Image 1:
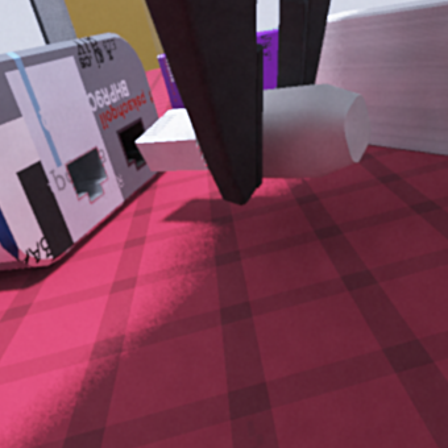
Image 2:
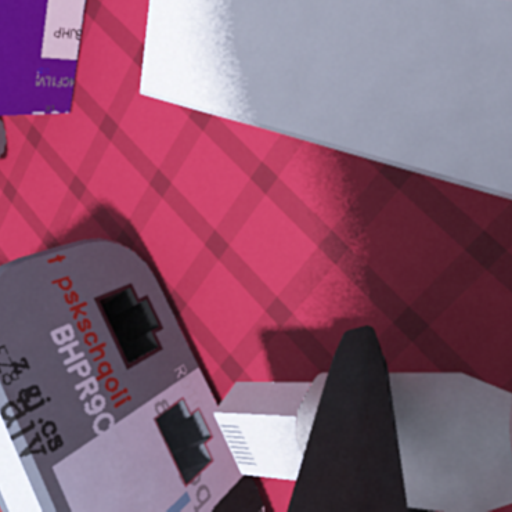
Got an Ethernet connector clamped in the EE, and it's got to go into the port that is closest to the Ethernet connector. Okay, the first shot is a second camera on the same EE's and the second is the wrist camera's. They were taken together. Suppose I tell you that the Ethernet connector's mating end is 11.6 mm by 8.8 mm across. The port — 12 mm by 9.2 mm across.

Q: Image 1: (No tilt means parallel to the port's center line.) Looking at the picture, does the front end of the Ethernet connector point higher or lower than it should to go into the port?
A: higher
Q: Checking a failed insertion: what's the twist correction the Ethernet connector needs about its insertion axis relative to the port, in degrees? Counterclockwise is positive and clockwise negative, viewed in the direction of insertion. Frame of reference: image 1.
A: -15°
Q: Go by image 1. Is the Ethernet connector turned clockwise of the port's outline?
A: No.
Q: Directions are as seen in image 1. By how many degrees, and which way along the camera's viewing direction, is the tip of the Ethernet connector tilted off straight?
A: 17° away from the camera
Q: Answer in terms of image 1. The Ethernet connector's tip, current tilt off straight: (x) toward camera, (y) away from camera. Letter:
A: y
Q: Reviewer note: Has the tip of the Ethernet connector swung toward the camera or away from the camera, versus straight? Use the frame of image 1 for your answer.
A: The tip has swung 17° away from the camera.
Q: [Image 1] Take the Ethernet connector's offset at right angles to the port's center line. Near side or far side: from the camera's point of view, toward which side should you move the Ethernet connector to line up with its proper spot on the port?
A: Far side
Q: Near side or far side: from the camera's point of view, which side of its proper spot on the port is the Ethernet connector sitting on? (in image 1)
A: Near side
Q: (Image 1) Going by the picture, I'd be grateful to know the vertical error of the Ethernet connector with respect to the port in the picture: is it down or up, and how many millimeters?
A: Up, 4.0 mm
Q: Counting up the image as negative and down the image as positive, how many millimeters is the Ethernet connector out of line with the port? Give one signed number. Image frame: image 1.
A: -4.0 mm
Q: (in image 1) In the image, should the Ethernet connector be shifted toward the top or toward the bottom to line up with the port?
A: Toward the bottom
